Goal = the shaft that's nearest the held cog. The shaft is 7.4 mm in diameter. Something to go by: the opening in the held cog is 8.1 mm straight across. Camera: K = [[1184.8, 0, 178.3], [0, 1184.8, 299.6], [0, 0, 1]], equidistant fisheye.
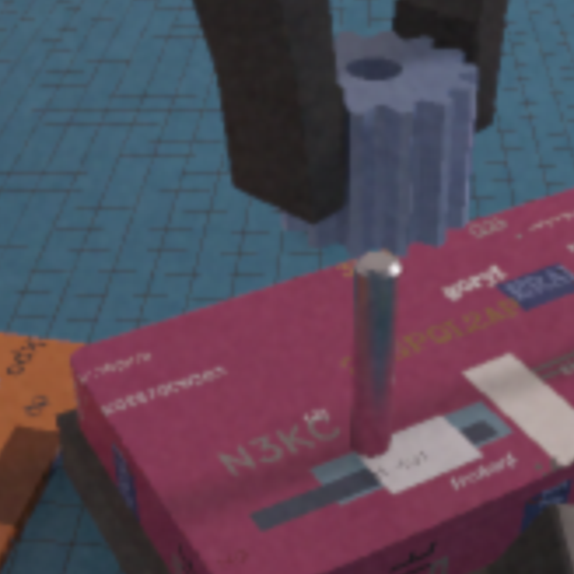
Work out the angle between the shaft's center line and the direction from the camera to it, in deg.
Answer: 57.2
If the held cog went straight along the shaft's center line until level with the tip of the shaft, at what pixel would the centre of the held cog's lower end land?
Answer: [370, 271]
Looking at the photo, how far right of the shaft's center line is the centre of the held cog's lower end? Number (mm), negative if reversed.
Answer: -1.1
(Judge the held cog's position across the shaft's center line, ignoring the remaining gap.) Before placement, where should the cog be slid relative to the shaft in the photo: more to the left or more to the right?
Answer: It should be slid more to the right.
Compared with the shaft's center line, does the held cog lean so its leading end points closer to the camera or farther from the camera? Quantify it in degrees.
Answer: 0.0°
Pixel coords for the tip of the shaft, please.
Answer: [377, 261]
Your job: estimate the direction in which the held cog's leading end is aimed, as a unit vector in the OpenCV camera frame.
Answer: [0.07, 0.82, 0.57]
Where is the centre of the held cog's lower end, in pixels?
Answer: [371, 205]
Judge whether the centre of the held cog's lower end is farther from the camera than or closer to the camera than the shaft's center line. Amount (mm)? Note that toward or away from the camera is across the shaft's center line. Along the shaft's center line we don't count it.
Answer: 3.1 mm closer
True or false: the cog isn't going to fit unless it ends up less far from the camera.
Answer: False
